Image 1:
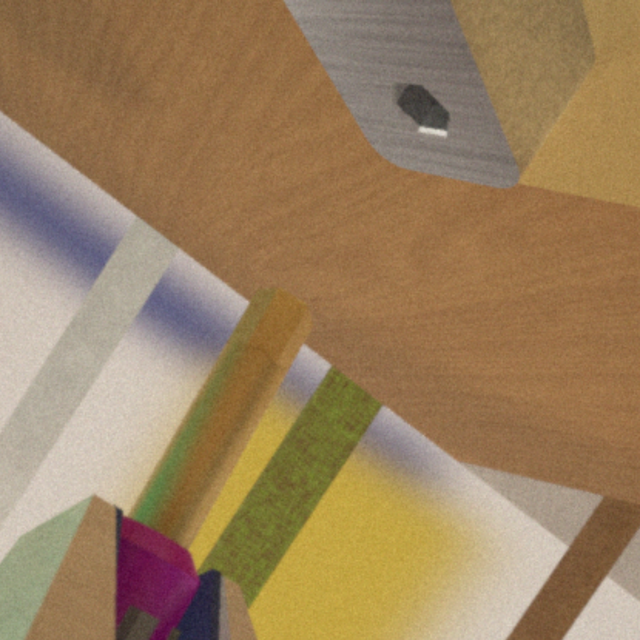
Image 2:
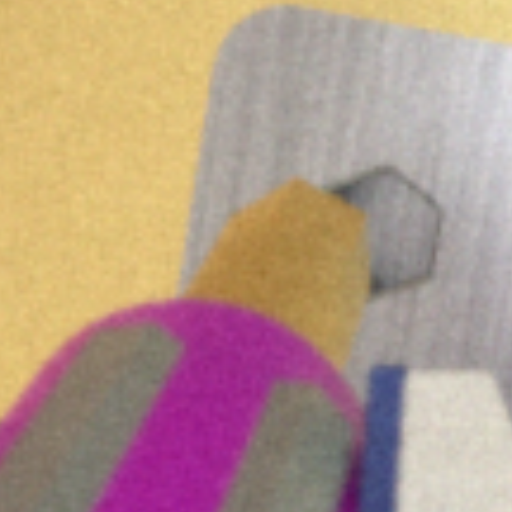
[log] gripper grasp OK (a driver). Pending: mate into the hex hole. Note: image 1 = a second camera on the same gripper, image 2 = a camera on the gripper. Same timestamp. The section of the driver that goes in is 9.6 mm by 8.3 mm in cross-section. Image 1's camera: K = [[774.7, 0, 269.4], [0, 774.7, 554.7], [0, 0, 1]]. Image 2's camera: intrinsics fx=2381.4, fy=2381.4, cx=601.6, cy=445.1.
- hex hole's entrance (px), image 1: (419, 109)
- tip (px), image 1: (287, 304)
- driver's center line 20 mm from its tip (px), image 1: (221, 421)
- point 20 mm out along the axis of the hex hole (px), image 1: (342, 229)
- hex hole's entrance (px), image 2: (376, 233)
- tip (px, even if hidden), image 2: (302, 249)
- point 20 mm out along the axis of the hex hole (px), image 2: (331, 248)
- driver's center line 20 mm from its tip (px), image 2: (258, 342)
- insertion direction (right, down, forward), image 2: [0.06, -0.14, 0.99]
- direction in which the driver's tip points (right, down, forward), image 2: [0.00, -0.33, 0.94]
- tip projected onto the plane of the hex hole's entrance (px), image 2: (382, 224)
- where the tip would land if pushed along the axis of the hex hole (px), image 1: (415, 107)
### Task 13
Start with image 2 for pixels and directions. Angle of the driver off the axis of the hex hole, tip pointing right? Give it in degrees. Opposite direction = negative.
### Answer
-3
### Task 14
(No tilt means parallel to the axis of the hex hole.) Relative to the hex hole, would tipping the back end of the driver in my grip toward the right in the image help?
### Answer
No
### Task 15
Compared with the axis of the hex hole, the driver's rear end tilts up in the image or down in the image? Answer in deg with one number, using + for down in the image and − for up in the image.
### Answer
11
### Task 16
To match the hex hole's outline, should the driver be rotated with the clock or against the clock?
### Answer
with
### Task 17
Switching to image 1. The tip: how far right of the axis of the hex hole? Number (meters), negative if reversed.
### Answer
-0.0007
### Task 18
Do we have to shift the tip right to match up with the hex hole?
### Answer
yes
